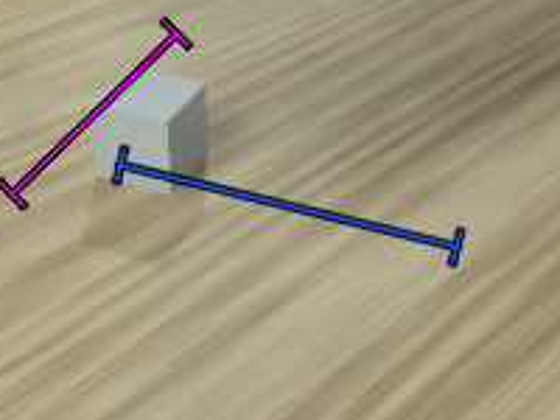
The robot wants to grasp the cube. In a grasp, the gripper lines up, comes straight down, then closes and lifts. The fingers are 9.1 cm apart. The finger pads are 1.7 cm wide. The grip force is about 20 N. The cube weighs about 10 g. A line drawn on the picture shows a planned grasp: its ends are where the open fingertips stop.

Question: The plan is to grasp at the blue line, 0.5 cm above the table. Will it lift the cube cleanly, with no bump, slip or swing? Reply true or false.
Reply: false
